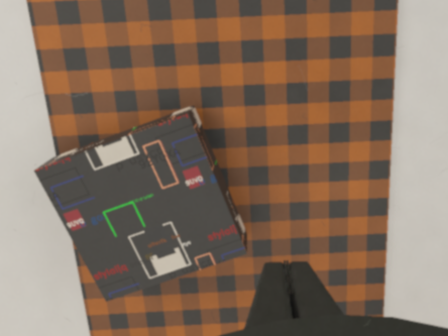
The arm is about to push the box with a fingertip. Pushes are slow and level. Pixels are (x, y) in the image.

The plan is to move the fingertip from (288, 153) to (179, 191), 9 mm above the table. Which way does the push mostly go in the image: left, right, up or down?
left

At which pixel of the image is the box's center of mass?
(149, 205)

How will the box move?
It slides along with almost no turn.
